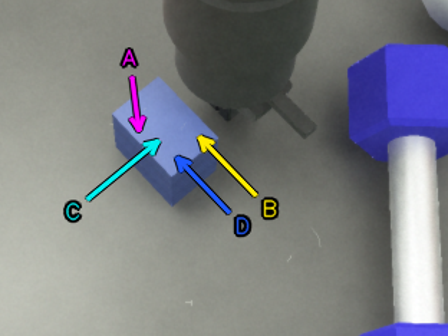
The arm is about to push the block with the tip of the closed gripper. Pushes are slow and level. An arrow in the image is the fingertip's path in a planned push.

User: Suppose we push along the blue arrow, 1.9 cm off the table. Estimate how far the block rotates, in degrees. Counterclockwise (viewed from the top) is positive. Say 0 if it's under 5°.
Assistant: 0
